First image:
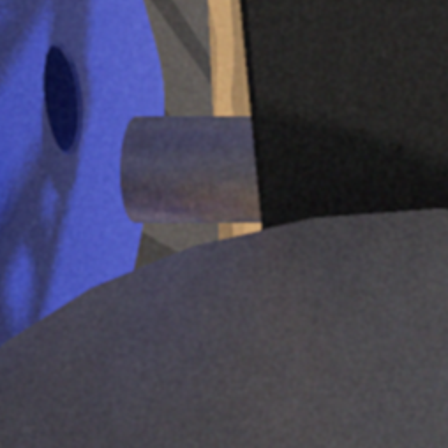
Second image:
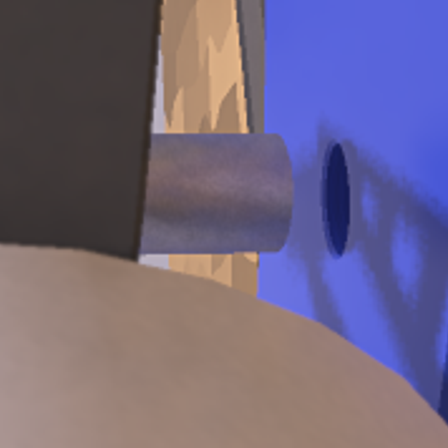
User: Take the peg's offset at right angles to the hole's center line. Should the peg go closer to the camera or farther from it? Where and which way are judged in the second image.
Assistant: Farther

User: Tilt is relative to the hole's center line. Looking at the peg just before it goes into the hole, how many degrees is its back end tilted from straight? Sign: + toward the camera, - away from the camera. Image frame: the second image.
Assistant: +5.6°

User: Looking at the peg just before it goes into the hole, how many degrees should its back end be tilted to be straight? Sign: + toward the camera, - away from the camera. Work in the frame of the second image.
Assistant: -5.6°

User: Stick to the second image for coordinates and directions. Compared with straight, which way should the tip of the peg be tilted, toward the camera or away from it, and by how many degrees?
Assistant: Toward the camera, 5.6°

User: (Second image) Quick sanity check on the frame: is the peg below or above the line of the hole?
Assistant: Above

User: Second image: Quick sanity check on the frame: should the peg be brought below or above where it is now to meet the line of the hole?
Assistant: Below
